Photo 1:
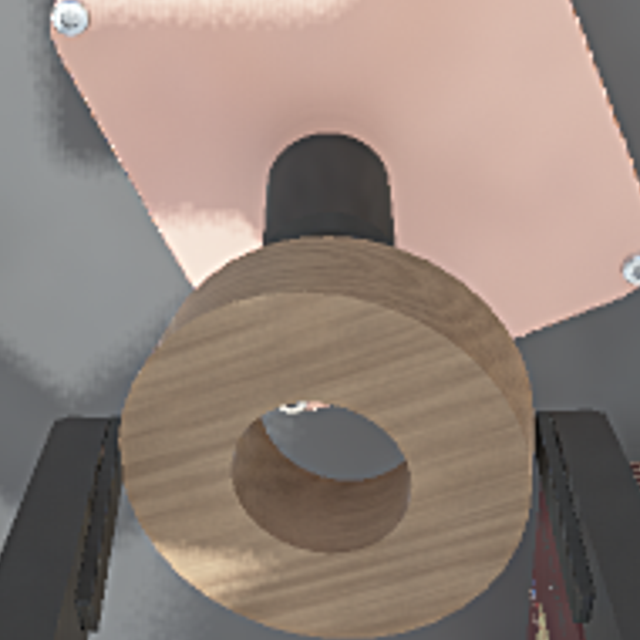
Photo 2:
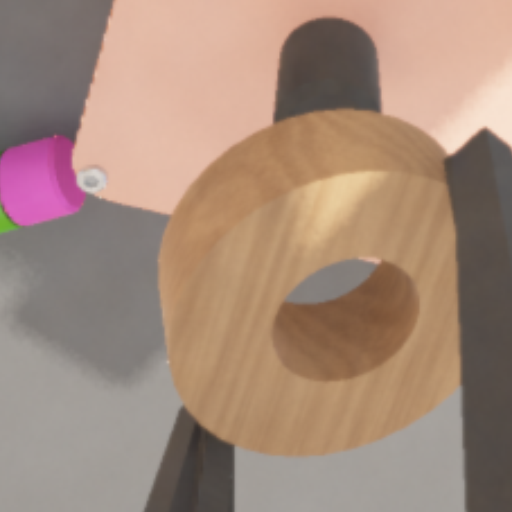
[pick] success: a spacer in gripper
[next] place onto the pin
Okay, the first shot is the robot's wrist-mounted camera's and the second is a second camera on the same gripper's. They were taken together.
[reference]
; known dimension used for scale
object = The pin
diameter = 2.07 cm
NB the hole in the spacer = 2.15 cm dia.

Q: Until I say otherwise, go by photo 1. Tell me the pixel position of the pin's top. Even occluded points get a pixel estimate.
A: (329, 277)
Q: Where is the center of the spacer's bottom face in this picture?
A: (341, 411)
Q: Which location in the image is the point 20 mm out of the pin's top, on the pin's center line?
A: (331, 359)
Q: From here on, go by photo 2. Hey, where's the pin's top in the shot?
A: (328, 133)
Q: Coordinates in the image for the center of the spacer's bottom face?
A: (321, 247)
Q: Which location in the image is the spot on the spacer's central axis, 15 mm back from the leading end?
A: (344, 313)
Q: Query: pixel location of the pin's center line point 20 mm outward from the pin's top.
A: (327, 200)
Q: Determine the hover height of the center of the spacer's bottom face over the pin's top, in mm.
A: 30.9 mm
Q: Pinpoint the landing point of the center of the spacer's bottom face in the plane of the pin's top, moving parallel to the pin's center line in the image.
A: (323, 136)
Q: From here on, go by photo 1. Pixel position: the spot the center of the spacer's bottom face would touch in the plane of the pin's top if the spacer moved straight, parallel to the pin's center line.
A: (337, 279)
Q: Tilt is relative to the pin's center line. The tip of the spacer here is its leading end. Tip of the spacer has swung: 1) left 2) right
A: 2
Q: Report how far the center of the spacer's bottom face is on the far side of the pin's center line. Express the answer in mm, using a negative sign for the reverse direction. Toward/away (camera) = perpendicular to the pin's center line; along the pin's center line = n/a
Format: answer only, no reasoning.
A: 0.2
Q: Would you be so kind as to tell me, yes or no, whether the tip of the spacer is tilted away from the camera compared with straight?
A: Yes
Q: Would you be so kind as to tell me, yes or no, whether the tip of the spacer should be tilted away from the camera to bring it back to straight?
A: No
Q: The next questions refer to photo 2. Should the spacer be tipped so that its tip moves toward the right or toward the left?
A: Its tip should move toward the right.
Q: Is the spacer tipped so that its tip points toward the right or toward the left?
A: Its tip points toward the left.
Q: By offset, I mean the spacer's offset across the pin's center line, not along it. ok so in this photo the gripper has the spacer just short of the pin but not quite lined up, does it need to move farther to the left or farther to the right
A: farther to the right
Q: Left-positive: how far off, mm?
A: 0.9 mm
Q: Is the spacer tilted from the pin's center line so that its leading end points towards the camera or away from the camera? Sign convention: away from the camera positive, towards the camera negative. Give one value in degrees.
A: 1
